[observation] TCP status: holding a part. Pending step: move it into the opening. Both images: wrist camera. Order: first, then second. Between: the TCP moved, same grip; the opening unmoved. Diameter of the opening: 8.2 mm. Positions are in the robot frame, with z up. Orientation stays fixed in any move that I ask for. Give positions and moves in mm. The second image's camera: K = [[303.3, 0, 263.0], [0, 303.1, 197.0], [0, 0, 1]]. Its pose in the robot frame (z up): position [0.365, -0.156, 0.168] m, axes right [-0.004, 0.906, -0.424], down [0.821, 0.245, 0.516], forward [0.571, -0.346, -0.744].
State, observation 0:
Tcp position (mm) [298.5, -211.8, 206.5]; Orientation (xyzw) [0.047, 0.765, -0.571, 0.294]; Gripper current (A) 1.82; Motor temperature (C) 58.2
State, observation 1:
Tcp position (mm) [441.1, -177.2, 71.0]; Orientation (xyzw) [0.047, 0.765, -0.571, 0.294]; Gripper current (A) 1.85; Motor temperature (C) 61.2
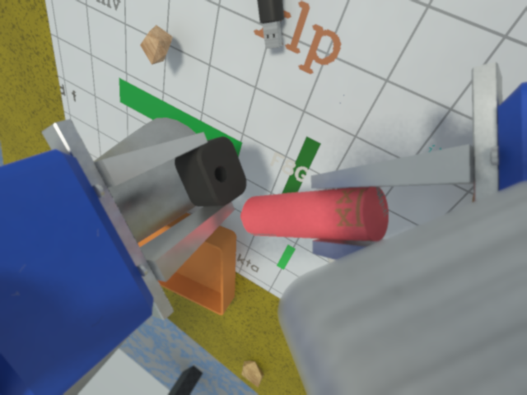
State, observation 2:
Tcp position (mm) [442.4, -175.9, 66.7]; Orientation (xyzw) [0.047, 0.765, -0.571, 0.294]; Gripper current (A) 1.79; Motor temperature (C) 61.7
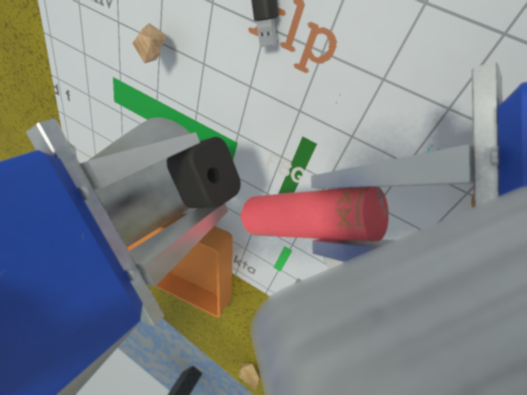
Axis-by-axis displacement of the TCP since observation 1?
[1.3, 1.3, -4.3]

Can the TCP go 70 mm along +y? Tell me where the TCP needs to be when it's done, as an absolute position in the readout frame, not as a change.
[442.4, -105.9, 66.7]
